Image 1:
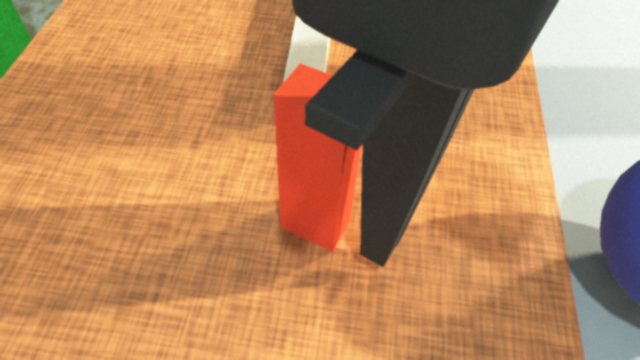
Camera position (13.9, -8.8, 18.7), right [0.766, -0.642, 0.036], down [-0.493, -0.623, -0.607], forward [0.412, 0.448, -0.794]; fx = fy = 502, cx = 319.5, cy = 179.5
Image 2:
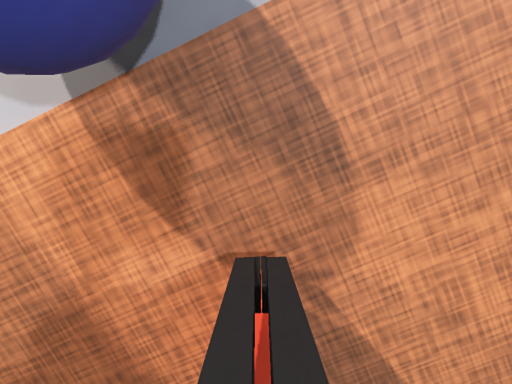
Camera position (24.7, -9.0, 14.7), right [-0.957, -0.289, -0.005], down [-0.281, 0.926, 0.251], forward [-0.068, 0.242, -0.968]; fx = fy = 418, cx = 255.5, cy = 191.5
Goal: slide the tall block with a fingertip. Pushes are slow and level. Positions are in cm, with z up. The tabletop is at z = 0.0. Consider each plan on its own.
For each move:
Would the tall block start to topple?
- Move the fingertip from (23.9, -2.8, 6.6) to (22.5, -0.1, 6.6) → Yes
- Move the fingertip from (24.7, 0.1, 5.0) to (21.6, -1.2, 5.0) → Yes
